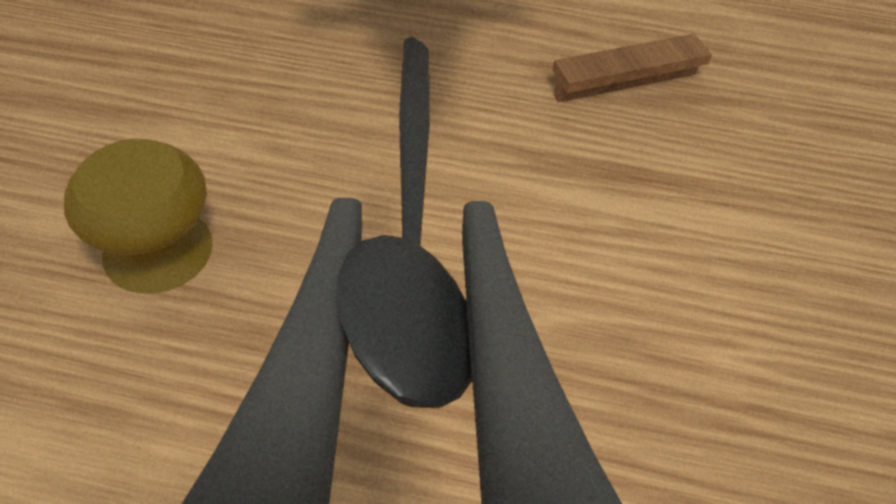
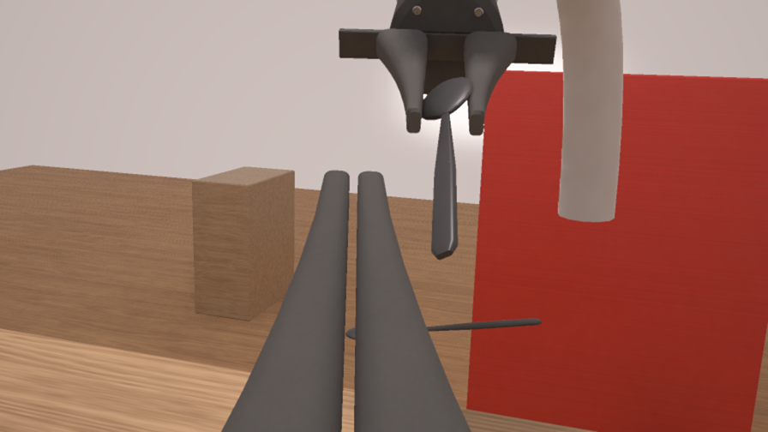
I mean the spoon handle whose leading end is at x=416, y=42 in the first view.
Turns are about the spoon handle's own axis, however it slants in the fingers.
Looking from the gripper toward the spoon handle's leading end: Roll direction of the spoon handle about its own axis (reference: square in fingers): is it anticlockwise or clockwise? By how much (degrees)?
30° clockwise
